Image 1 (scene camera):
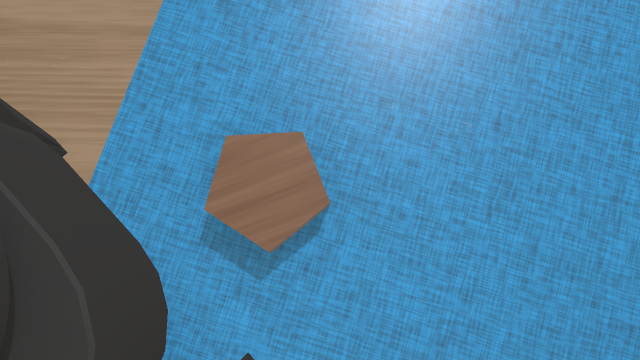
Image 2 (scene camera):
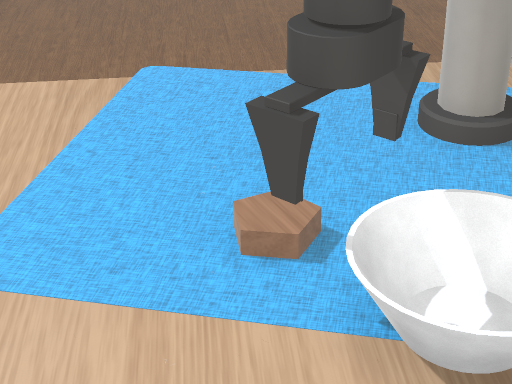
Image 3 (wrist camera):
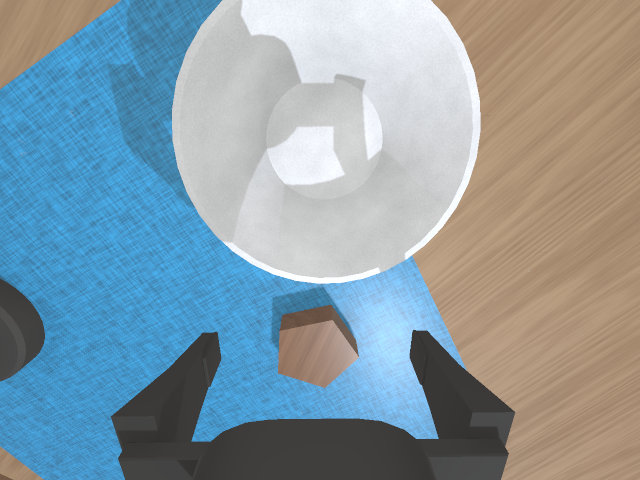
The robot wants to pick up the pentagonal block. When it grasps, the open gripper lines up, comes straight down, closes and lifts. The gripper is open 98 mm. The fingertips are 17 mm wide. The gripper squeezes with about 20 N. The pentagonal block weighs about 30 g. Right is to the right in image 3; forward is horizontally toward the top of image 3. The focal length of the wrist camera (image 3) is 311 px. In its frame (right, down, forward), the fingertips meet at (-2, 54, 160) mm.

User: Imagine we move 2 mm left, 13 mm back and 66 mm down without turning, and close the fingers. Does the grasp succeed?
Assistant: No.
